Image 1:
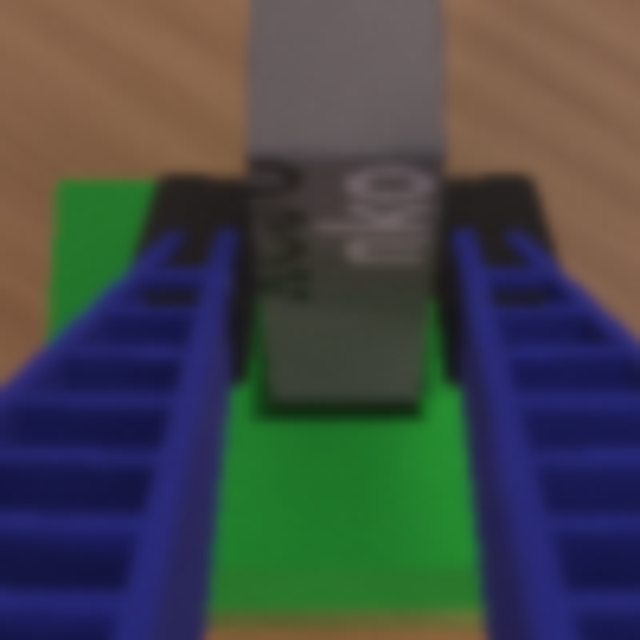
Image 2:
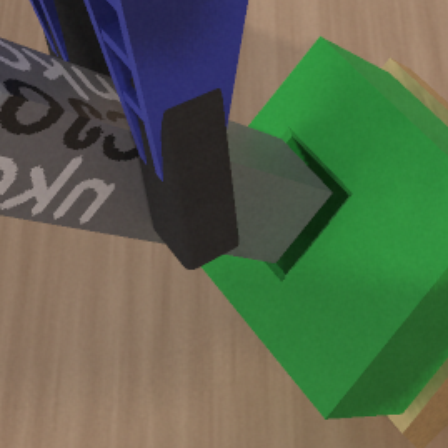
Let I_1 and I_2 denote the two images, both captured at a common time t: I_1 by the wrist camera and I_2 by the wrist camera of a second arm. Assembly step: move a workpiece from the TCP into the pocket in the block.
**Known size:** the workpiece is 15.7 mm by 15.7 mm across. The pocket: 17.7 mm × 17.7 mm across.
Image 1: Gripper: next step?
It's lined up and straight, so push it straight in.
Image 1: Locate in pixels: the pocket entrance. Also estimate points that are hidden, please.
[341, 337]
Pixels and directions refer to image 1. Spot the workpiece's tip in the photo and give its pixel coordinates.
[345, 334]
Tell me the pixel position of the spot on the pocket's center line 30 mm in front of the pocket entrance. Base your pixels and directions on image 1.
[340, 232]
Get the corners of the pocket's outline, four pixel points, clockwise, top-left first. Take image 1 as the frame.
[262, 263], [420, 263], [423, 414], [259, 414]
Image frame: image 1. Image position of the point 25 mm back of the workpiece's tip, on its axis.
[345, 249]
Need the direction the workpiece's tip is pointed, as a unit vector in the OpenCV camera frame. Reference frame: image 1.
[0.00, 0.46, 0.89]
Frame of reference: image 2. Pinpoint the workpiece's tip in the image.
[279, 200]
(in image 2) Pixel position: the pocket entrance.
[285, 202]
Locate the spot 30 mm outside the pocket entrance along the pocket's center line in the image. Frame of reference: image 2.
[158, 170]
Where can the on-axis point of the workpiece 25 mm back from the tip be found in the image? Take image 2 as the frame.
[176, 172]
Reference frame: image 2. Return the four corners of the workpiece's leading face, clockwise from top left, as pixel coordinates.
[282, 139], [334, 192], [276, 263], [227, 207]
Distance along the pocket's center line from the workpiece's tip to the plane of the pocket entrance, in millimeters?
1 mm
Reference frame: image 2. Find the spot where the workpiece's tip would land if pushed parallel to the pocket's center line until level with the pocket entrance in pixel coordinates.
[284, 201]
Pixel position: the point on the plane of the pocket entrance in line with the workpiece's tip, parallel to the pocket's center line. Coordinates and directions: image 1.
[345, 338]
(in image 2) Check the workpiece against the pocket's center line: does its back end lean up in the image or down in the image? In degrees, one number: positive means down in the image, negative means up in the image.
0
